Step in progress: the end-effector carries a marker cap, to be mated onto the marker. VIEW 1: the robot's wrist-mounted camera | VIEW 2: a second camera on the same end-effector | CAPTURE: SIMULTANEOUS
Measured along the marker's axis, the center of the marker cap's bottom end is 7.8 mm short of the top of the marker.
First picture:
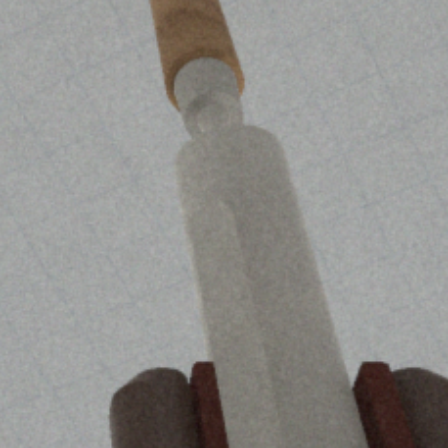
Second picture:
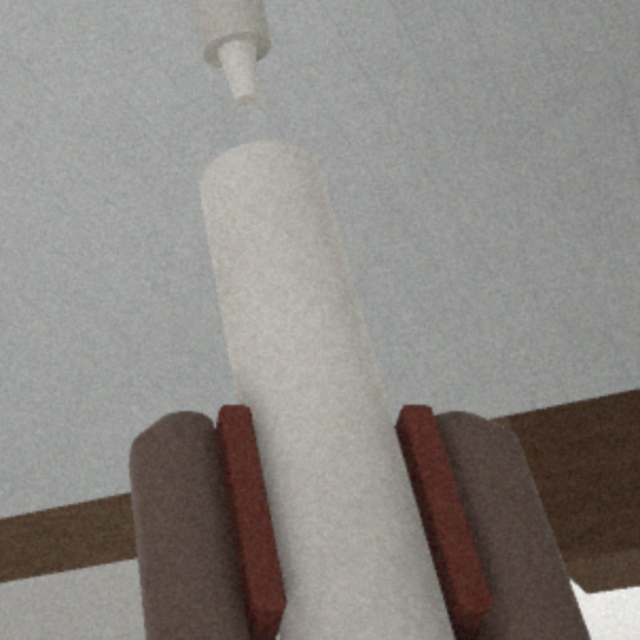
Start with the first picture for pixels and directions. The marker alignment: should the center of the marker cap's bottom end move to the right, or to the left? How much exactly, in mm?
Left, 0.5 mm
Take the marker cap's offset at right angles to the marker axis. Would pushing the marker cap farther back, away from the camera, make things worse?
No
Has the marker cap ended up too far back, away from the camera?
No
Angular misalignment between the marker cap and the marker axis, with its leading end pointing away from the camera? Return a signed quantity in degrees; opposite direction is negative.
-17.7
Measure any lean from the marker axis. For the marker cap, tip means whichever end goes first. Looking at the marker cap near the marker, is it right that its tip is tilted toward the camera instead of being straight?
Yes
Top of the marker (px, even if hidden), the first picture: [219, 142]
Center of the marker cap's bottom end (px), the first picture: [229, 161]
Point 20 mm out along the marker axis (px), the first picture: [245, 244]
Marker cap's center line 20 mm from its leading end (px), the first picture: [266, 326]
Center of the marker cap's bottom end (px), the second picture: [260, 181]
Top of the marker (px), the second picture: [247, 99]
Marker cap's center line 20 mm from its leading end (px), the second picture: [301, 359]
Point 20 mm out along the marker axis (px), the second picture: [289, 297]
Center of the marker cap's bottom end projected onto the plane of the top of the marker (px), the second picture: [245, 109]
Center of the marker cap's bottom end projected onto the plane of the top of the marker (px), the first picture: [220, 126]
